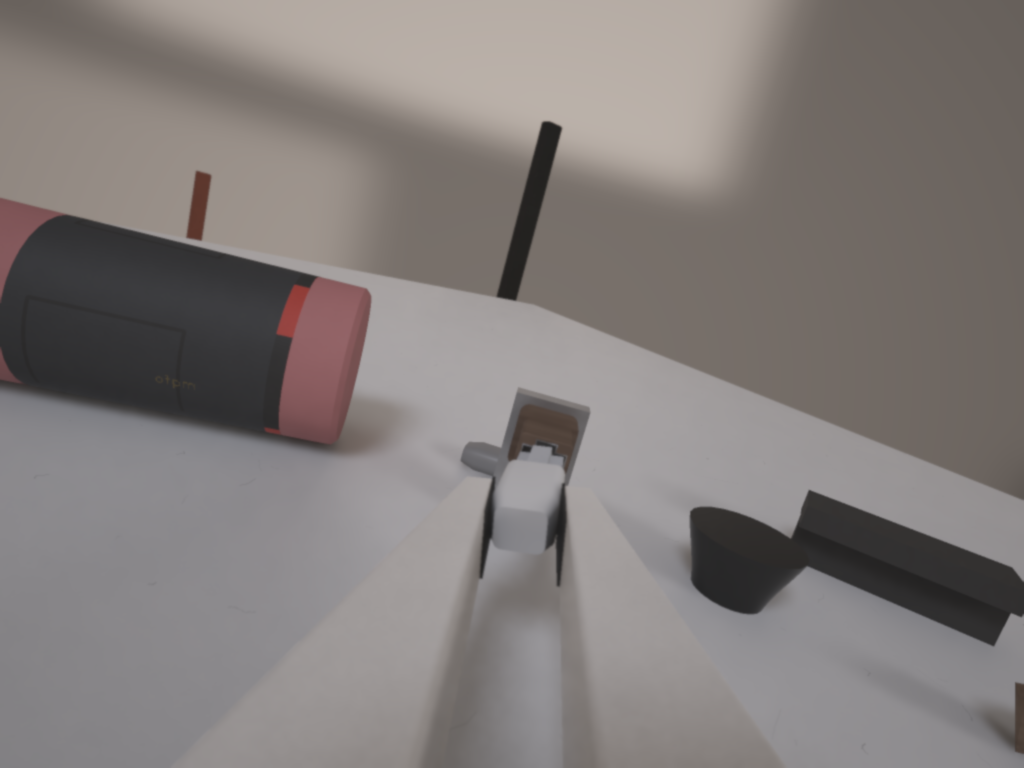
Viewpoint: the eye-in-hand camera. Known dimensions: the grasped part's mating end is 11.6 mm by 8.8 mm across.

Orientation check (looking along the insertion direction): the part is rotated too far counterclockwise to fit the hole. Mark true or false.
True

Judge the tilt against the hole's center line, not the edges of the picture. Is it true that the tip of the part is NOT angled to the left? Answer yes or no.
yes

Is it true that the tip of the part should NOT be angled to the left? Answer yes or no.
no
